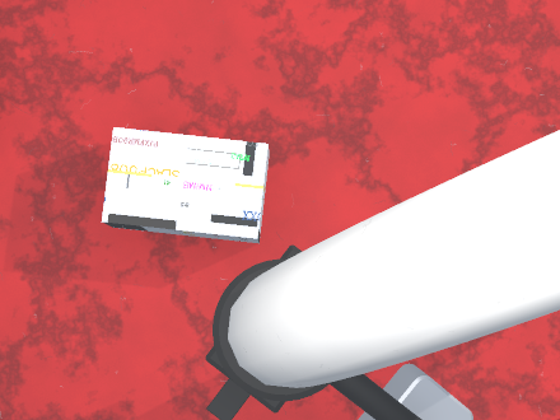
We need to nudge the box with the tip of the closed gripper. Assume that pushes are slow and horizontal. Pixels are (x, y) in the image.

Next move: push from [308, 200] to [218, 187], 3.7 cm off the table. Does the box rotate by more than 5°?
No.
